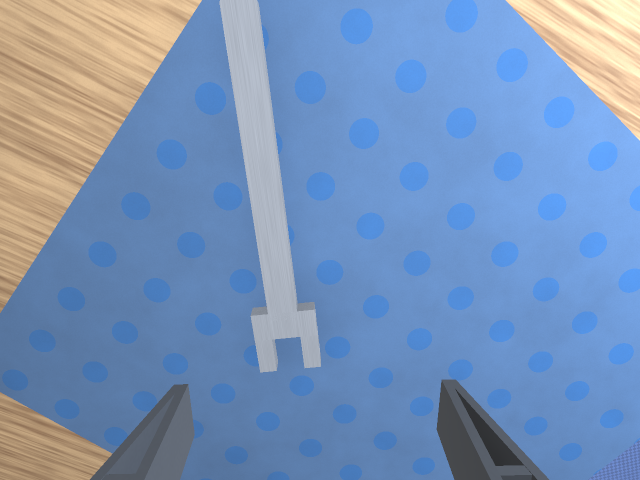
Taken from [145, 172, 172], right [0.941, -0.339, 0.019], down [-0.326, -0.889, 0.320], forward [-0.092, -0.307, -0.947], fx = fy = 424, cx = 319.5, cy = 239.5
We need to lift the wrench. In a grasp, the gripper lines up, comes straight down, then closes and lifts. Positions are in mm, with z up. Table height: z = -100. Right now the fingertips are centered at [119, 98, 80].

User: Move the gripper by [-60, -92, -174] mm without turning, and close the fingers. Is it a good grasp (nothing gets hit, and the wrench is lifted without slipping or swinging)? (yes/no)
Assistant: no

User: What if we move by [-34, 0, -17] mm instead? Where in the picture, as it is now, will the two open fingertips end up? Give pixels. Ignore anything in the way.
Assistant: [107, 402] and [319, 398]
